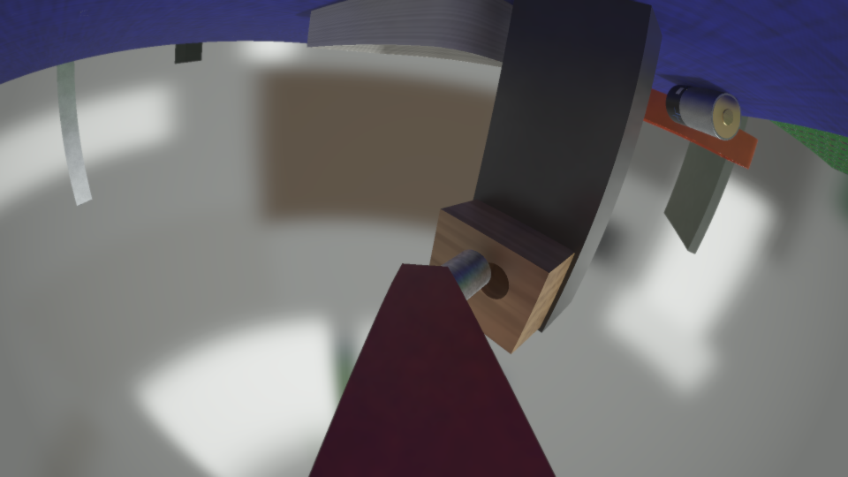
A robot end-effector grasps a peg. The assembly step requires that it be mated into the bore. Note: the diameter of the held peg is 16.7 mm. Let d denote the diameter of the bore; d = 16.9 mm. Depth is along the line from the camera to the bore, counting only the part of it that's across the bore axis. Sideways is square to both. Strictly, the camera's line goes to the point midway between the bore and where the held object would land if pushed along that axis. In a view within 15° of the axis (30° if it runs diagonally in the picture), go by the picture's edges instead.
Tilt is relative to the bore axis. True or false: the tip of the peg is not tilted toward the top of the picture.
False
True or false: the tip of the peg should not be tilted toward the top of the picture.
True
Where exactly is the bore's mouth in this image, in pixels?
(492, 281)
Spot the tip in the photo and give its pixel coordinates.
(475, 267)
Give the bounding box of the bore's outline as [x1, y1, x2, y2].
[477, 262, 508, 299]
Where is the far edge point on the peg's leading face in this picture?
(464, 273)
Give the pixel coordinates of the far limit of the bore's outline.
(480, 287)
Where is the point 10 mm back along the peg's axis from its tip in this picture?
(460, 277)
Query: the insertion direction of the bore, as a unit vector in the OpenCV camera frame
[0.73, -0.25, 0.64]
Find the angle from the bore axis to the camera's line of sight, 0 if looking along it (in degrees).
42°
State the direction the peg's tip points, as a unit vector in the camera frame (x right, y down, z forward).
[0.67, -0.36, 0.65]
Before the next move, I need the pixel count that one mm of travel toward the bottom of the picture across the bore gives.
2.3
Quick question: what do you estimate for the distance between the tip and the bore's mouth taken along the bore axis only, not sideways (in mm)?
6.7 mm
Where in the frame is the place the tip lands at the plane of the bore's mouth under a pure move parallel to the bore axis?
(484, 262)
